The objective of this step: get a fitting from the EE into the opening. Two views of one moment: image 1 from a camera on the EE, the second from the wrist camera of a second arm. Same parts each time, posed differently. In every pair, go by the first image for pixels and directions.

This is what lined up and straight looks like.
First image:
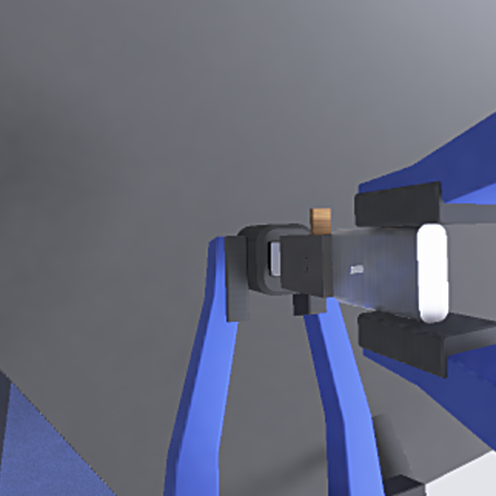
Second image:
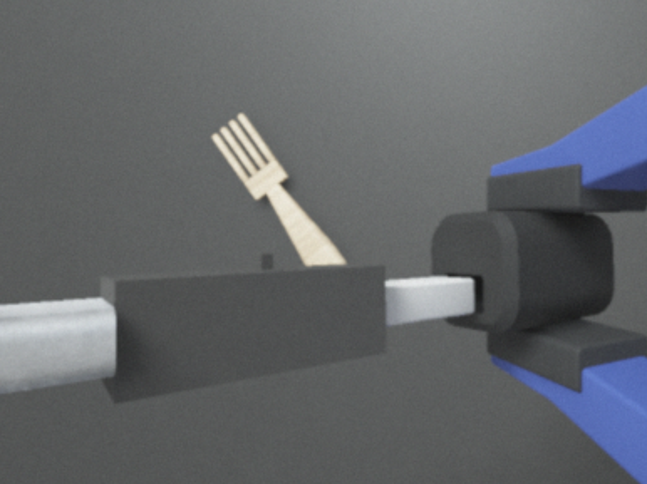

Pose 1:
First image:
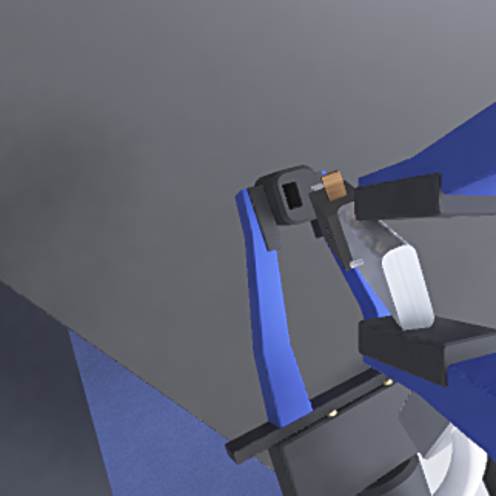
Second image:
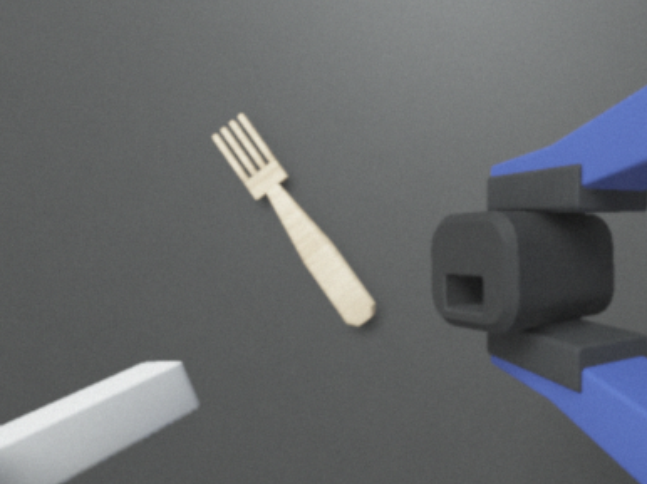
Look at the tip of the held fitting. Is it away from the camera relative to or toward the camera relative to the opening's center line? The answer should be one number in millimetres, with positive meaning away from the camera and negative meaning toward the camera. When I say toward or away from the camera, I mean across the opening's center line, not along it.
-7
